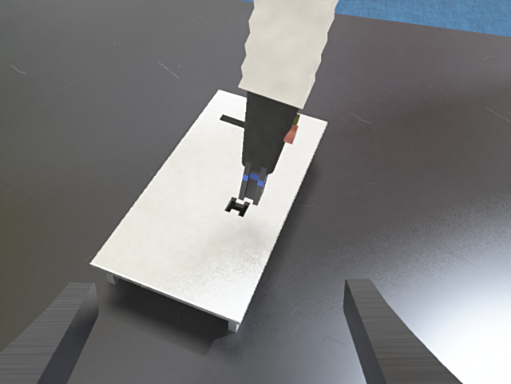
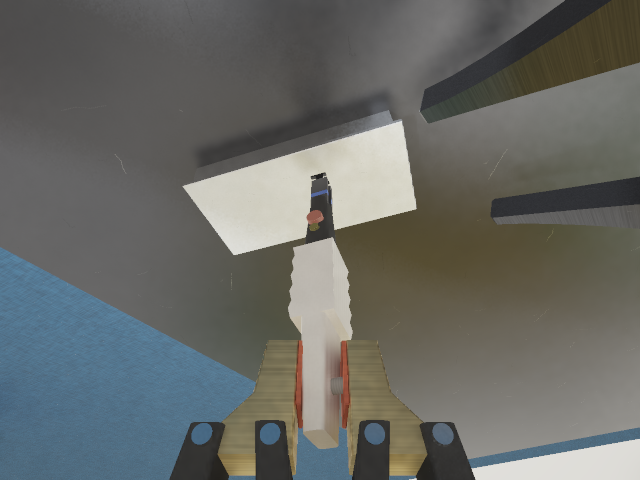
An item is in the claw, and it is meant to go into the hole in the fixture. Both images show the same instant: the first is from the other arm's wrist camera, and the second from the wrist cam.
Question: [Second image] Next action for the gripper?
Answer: Tilt the item's rear end 3° right and 4° farther from the camera, pivoting on its tip. Turn it 2° clockwise, as seen from its rear end. Move the item 0.6 mm left and 5.7 mm farther from the camera. Then slide it straight in.
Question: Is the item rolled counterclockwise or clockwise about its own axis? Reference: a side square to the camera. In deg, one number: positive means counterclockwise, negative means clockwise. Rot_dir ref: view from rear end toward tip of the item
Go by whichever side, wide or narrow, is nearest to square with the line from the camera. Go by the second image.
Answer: 20
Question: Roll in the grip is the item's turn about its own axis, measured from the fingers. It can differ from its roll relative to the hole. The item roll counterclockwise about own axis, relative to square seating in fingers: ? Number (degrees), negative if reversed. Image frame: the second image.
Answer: 20
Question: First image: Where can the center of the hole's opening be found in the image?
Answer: [237, 206]
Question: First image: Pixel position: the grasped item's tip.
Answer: [250, 195]
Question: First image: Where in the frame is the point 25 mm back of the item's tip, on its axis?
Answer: [263, 144]
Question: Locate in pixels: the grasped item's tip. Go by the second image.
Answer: [321, 184]
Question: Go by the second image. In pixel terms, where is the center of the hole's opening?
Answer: [320, 180]
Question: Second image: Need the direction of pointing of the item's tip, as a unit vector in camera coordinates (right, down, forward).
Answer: [0.00, -0.67, 0.74]
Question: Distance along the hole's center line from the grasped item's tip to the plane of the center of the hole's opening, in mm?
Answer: 10.9 mm
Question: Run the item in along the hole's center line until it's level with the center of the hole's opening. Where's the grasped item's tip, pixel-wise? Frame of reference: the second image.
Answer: [320, 170]
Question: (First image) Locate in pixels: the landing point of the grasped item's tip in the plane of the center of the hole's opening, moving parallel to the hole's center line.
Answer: [248, 214]
